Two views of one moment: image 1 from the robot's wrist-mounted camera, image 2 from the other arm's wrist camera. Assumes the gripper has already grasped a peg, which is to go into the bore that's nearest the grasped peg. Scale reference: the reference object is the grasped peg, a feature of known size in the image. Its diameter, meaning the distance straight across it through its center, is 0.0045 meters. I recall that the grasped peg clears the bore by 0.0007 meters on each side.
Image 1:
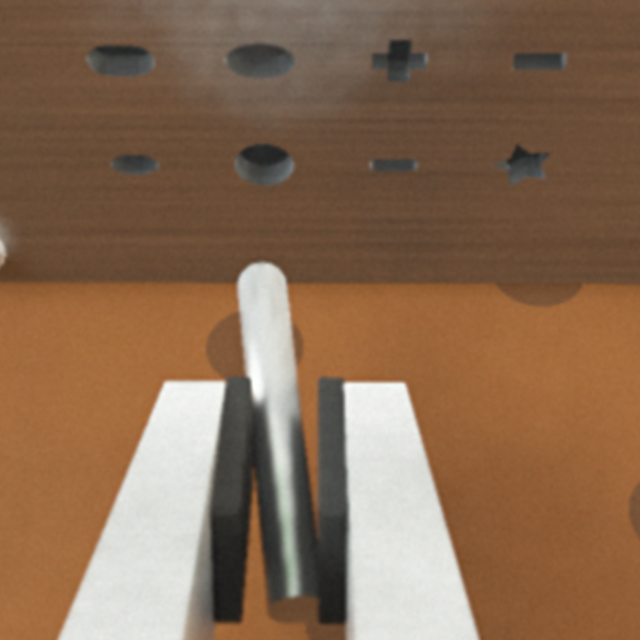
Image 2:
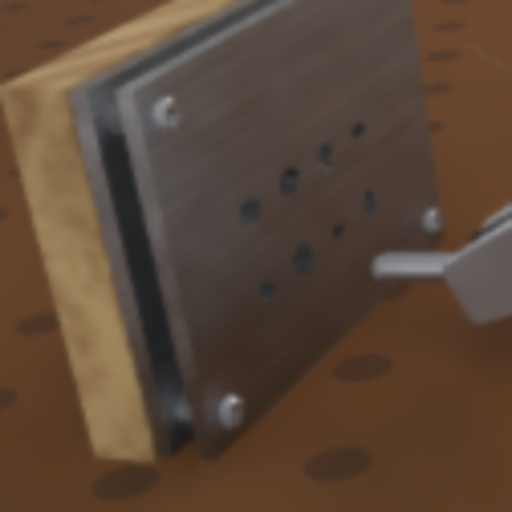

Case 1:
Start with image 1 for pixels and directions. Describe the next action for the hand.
Tilt the peg's rear end 6° to the left, pivoting on its tip. Move the peg 1.2 mm nearer to the camera. Then push it straight in.
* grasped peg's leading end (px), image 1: [260, 269]
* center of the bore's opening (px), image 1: [263, 165]
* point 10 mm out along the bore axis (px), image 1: [260, 239]
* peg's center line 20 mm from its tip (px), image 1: [279, 448]
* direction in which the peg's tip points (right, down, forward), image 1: [-0.10, -0.74, 0.67]
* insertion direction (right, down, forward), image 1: [0.01, -0.74, 0.67]
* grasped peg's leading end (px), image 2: [373, 268]
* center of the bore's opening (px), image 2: [304, 259]
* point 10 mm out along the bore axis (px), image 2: [358, 261]
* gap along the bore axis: 12.6 mm
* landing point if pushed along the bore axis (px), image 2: [305, 265]
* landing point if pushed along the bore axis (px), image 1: [264, 173]
